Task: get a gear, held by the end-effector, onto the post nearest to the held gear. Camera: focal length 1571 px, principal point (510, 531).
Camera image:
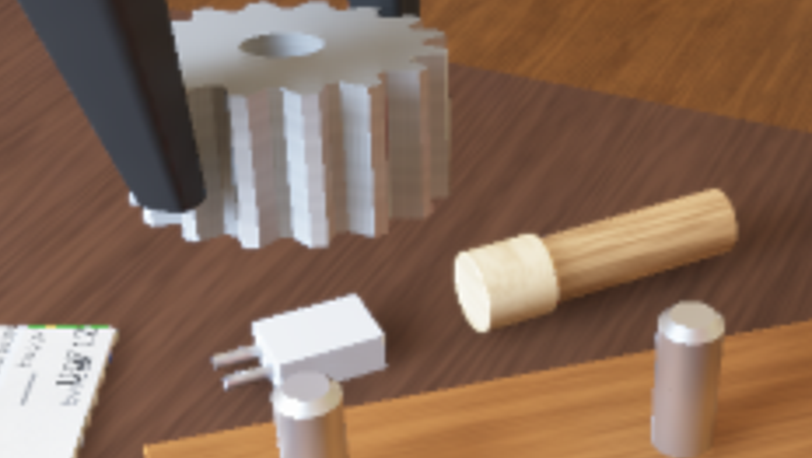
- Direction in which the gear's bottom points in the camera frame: [0.00, 0.84, 0.55]
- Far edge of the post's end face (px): (304, 371)
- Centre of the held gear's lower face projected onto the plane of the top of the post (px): (317, 391)
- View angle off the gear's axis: 69.5°
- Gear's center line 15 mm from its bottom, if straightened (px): (281, 100)
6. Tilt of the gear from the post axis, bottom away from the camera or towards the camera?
Towards
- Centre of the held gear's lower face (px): (292, 186)
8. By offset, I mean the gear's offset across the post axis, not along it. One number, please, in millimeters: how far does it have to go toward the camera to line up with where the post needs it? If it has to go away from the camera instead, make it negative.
-1.7 mm
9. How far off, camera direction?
1.7 mm too close to the camera.
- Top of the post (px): (305, 386)
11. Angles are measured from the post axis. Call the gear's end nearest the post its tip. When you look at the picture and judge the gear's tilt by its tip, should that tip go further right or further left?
The tip should go further right.
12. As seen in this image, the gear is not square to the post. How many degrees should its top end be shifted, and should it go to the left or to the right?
2.7 degrees, to the left
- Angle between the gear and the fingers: 10.8°
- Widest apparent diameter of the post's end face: 48 px
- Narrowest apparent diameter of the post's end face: 30 px
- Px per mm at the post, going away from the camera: 3.5
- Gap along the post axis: 41.6 mm
